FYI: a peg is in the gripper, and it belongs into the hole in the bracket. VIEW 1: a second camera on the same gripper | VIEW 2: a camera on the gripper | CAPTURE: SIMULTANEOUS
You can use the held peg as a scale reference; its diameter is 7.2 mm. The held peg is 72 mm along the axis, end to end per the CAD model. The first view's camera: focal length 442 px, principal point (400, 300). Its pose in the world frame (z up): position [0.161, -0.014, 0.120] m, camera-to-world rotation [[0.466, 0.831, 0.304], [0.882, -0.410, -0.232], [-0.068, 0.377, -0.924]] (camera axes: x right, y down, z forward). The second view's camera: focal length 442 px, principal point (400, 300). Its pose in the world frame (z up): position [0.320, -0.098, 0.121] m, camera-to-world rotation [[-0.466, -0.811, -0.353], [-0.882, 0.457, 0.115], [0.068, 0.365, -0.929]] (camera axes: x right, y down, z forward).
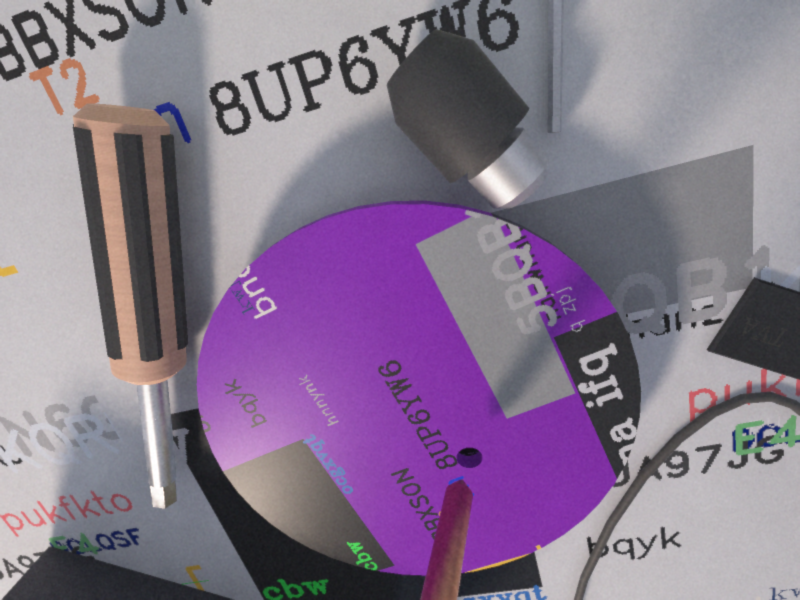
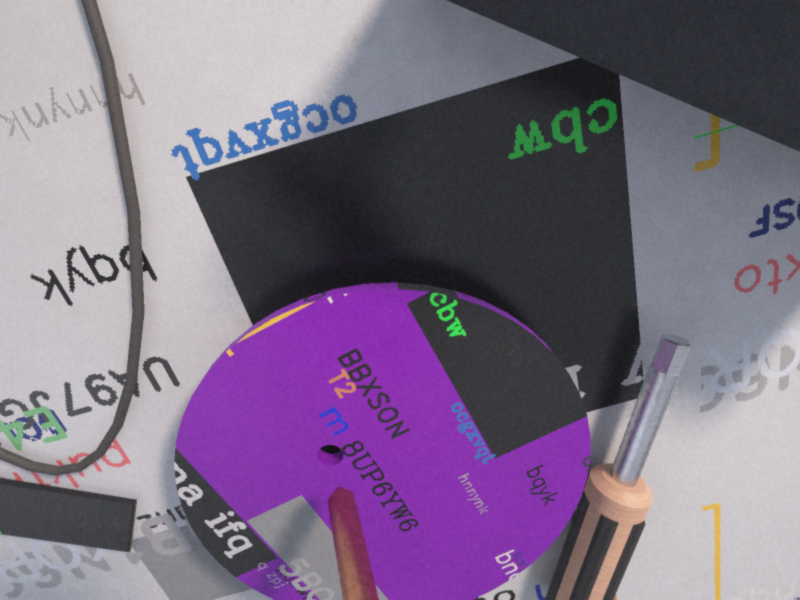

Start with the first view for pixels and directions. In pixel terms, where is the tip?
(461, 481)
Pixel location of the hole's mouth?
(469, 457)
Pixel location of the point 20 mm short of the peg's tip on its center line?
(448, 547)
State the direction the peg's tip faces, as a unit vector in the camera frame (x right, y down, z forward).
[0.27, -0.38, 0.89]
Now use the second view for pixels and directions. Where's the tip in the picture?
(338, 488)
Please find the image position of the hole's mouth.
(330, 455)
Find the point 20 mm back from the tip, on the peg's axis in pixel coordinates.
(351, 551)
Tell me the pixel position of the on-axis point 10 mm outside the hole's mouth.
(327, 481)
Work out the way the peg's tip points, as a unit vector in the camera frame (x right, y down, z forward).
[-0.27, -0.33, 0.90]
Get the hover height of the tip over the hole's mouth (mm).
11
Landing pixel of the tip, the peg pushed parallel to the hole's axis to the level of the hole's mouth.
(341, 459)
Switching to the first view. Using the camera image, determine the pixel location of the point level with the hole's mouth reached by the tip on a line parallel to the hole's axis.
(459, 452)
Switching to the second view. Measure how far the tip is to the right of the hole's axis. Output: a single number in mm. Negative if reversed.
+3
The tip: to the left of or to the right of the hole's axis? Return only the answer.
Right
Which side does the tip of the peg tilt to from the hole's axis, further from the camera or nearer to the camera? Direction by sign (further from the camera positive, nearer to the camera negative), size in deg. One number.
+3
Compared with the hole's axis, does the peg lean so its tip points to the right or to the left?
Left
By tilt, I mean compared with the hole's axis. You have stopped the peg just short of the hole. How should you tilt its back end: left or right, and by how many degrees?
Left, 11°
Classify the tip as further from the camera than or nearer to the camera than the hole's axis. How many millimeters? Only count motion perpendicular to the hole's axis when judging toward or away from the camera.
1 mm further
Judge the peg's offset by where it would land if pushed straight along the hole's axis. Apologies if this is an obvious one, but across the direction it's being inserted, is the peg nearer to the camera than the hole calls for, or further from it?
further
